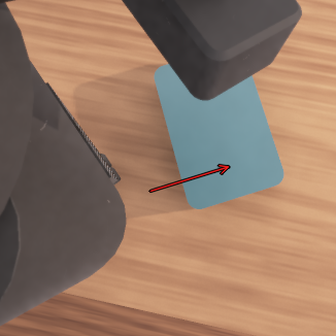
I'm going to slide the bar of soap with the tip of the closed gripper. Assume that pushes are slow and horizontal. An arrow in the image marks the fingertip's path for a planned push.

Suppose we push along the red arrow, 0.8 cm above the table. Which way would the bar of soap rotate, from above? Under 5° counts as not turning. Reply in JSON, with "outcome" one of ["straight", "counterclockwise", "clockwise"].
{"outcome": "counterclockwise"}

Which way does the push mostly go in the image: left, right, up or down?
right
